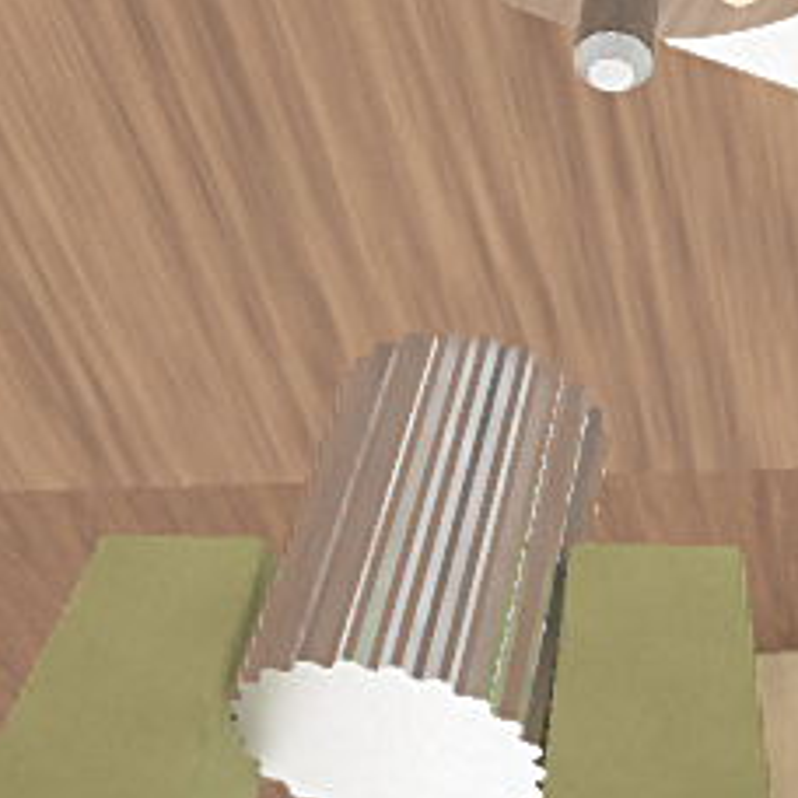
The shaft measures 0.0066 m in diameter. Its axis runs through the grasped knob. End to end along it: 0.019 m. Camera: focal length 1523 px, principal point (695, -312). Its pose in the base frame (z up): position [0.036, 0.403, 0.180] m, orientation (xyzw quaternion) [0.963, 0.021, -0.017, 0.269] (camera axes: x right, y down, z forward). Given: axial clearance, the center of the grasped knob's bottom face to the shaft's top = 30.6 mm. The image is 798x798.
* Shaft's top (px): (611, 75)
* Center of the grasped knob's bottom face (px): (474, 419)
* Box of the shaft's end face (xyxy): [589, 58, 633, 91]
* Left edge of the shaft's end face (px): (589, 71)
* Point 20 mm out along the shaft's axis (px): (585, 283)
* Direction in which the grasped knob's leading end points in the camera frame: [0.12, -0.51, 0.85]
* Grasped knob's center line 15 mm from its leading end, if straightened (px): (429, 667)

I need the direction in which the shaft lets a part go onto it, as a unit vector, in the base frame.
[0.00, 0.00, -1.00]

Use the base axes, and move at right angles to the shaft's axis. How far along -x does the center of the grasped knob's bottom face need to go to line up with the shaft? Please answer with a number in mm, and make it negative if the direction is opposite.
-6.0

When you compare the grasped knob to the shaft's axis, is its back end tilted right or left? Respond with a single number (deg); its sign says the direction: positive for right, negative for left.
-5
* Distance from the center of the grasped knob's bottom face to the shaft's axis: 6.0 mm
